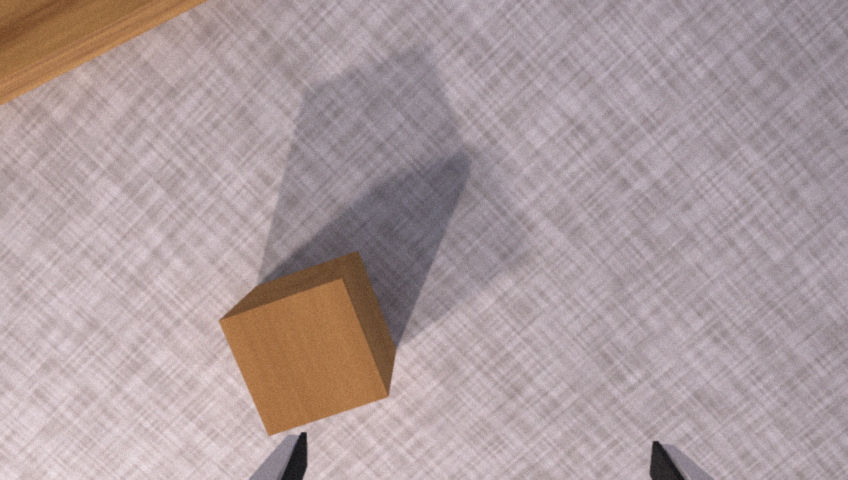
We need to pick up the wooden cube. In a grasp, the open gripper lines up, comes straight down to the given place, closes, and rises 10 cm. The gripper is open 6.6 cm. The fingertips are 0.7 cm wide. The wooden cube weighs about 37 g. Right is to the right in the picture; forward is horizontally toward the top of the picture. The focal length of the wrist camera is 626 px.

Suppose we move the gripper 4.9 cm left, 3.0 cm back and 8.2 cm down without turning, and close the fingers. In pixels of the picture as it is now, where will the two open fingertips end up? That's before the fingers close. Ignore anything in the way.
[214, 402] and [412, 407]

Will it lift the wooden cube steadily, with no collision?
No
